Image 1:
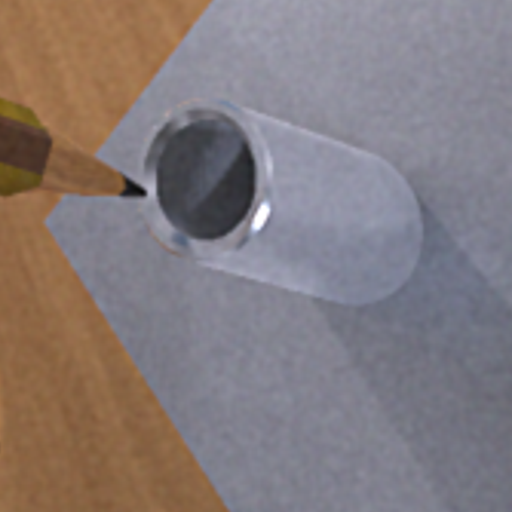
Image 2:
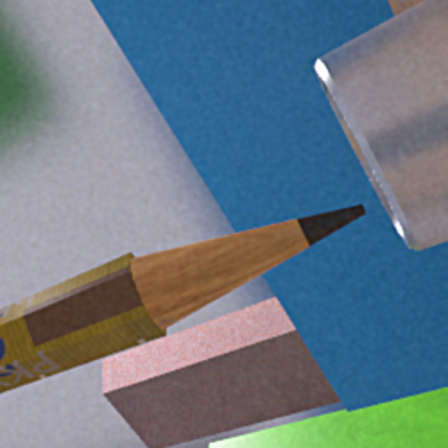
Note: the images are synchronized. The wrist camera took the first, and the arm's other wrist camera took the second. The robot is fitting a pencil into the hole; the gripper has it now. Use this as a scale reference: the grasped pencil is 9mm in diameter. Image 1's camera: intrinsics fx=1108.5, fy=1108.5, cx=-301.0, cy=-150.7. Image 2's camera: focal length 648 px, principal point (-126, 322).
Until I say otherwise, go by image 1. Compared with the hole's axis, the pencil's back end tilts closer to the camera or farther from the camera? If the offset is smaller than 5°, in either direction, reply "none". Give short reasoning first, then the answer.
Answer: Leading end at (143, 193)
10 mm back along its center line: (77, 171)
If it were straight, that would be at (73, 171)
The difference has a component of 4.1 px closer to the camera
At about 7.33 px/mm, that's 4.1 / 7.33 = 0.6 mm
Its back end leans asin(0.6 / 10) = 3° that way, so its leading end points farther from the camera
Answer: none
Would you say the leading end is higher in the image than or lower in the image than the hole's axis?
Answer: lower
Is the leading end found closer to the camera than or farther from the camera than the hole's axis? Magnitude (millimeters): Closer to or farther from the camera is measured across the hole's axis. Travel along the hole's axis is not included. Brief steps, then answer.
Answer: Image 1: leading end at (143, 193), hole at (197, 177)
Image 2: leading end at (364, 208), hole at (361, 156)
Let g be the gap along the axis, d the offset away from image 1's camera, and s the offset downward in image 1
s ≈ 3.2 mm
In image 1 it looks 4.6 mm out along the axis: 0.66 g + 0.75 d - 0.01 s = 4.6
In image 2 it looks 1.4 mm out along the axis: 1.0 g + 0.03 d - 0.01 s = 1.4
Solving: g = 1.3 mm, d = 5.0 mm
Answer: farther, 5.0 mm
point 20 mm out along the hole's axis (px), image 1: (50, 129)
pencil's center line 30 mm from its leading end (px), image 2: (43, 334)
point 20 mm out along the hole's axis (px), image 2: (119, 265)
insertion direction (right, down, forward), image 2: [0.71, -0.37, -0.59]
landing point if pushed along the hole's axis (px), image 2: (382, 201)
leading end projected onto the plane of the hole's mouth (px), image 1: (152, 195)
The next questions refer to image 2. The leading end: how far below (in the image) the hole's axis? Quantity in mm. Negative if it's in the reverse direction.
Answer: 3.9
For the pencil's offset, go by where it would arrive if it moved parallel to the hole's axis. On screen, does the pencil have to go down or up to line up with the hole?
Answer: Up
